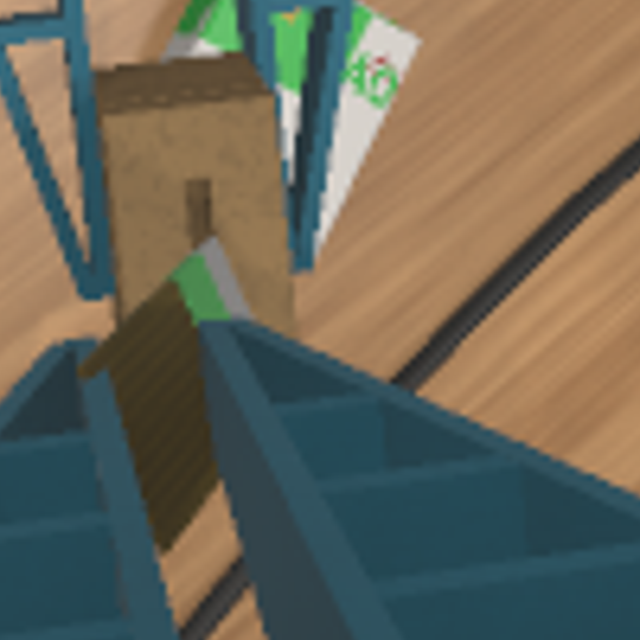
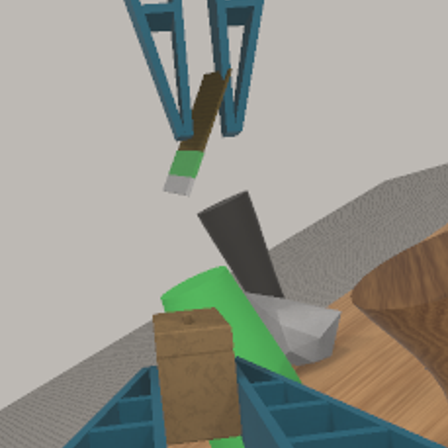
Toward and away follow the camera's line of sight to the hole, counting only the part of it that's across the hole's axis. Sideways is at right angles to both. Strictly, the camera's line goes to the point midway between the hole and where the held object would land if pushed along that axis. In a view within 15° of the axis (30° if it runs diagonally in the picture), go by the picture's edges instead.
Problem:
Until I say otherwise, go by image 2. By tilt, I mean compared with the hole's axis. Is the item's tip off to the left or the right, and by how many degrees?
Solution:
The left, 25°
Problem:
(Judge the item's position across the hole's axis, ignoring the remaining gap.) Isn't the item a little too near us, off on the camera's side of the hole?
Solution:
Yes
